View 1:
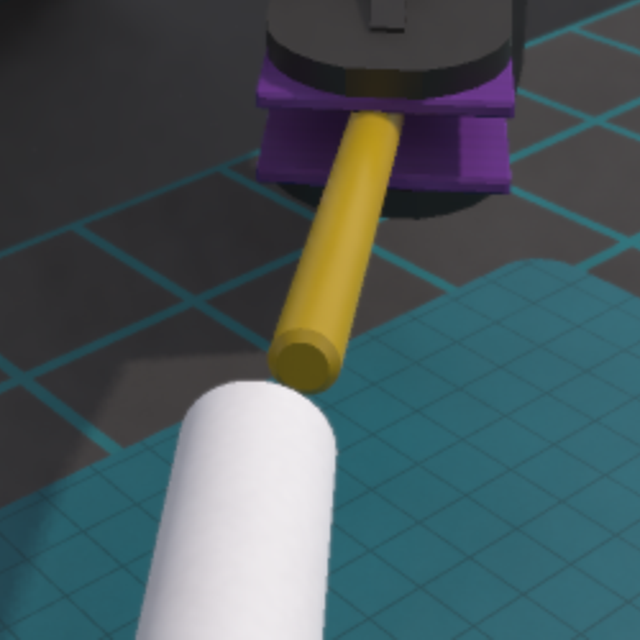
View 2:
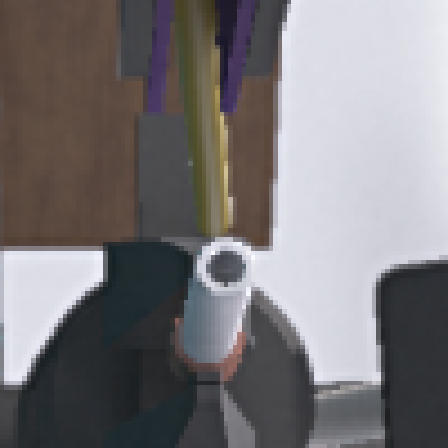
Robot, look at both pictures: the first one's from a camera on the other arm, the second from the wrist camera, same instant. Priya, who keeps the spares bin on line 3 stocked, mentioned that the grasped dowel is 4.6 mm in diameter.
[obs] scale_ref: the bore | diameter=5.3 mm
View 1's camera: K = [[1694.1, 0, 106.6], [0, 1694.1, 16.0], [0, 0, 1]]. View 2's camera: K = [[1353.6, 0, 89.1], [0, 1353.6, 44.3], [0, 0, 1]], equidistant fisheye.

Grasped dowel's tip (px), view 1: [302, 366]
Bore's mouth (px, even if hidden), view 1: [257, 442]
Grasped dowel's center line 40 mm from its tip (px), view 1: [367, 149]
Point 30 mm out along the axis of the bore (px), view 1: [294, 188]
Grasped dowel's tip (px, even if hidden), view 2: [213, 223]
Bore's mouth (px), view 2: [225, 267]
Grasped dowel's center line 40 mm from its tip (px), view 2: [198, 51]
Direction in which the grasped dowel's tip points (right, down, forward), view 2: [0.12, 0.57, 0.81]
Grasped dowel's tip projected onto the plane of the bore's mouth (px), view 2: [206, 255]
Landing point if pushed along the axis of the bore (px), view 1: [289, 482]
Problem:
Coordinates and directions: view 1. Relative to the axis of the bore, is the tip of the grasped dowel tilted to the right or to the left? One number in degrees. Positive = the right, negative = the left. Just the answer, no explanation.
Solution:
-5
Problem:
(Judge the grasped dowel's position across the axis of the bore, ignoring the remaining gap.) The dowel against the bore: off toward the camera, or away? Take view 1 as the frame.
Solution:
away
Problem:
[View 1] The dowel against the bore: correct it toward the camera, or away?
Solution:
toward the camera
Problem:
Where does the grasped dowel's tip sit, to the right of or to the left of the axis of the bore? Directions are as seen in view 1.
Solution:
Right
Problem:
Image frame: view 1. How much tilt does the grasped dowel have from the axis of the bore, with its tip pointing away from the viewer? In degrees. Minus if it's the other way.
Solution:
-6
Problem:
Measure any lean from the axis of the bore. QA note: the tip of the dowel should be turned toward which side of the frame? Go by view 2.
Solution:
Left
